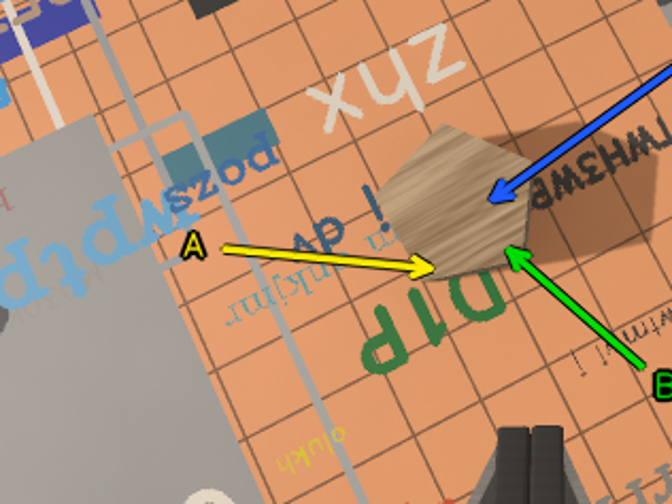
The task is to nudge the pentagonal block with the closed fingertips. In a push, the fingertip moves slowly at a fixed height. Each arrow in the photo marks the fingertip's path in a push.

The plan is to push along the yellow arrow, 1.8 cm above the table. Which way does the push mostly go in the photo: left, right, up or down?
right

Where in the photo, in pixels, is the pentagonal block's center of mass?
[465, 208]

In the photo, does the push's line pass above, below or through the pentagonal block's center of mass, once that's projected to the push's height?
Below it

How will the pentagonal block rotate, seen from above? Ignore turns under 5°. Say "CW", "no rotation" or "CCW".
CCW
